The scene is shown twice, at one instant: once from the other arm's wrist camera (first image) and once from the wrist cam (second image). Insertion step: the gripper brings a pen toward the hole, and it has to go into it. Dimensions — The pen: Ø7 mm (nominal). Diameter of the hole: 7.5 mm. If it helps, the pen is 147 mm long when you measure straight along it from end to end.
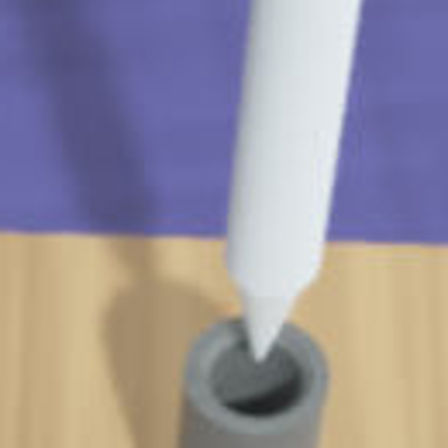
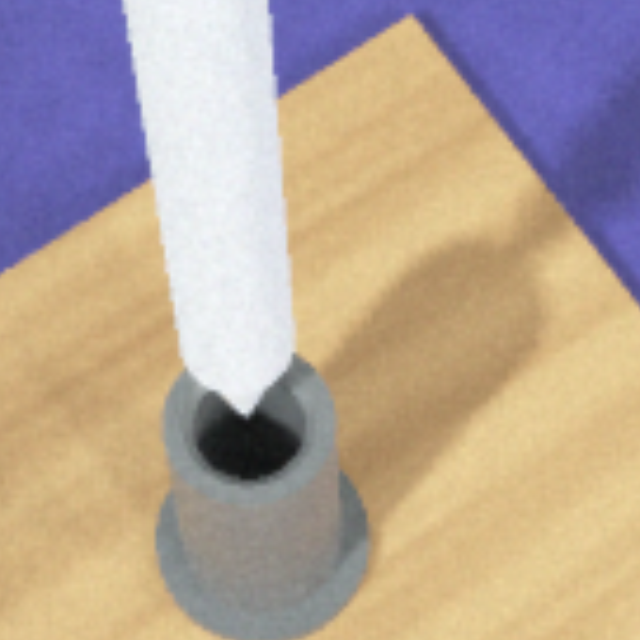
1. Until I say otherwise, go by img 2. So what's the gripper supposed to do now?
It's lined up and straight, so slide it straight in.

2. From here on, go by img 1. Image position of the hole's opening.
x=256, y=373

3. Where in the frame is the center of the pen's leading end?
x=259, y=355

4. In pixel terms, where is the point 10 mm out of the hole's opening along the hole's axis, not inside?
x=266, y=295

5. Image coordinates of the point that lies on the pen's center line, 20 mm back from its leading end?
x=280, y=189

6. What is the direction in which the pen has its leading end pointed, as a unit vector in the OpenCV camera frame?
[0.03, 0.48, 0.87]

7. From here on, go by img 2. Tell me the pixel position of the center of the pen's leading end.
x=245, y=410

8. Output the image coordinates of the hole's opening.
x=248, y=422

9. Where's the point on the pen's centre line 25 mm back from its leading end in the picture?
x=227, y=258

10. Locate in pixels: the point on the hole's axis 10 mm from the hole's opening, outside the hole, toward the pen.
x=242, y=367

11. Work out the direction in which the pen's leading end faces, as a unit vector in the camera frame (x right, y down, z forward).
[0.00, 0.31, 0.95]

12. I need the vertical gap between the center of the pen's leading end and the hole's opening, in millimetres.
2.5

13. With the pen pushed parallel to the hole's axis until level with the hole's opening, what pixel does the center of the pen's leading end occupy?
x=247, y=423

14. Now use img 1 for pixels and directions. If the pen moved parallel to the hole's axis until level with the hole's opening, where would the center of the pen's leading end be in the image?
x=256, y=374
